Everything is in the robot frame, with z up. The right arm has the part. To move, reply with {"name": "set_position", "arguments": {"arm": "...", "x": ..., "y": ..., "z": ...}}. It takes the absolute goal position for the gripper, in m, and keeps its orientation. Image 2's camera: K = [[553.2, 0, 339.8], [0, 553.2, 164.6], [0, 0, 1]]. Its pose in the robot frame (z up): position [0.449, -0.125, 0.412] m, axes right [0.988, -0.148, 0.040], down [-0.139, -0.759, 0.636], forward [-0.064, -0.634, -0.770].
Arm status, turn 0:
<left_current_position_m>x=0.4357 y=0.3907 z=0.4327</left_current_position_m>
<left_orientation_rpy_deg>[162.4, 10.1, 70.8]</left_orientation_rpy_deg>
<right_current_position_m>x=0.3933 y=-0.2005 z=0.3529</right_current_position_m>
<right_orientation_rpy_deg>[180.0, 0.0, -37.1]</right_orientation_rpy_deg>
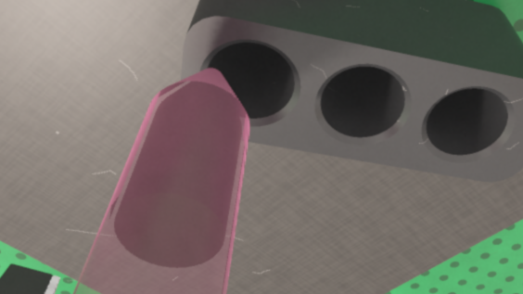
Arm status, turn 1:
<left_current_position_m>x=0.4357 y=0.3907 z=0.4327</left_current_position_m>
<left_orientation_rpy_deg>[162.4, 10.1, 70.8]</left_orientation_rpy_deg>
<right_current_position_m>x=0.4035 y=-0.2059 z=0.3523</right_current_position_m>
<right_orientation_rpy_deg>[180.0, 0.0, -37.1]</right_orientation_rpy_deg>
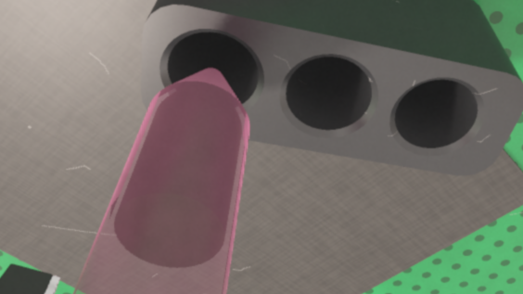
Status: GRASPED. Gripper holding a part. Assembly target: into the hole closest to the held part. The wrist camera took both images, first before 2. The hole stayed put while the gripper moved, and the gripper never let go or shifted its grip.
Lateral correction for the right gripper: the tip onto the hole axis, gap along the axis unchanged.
{"name": "set_position", "arguments": {"arm": "right", "x": 0.4035, "y": -0.2061, "z": 0.3523}}
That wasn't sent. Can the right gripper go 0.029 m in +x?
{"name": "set_position", "arguments": {"arm": "right", "x": 0.4325, "y": -0.2059, "z": 0.3523}}
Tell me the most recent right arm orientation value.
[180.0, 0.0, -37.1]
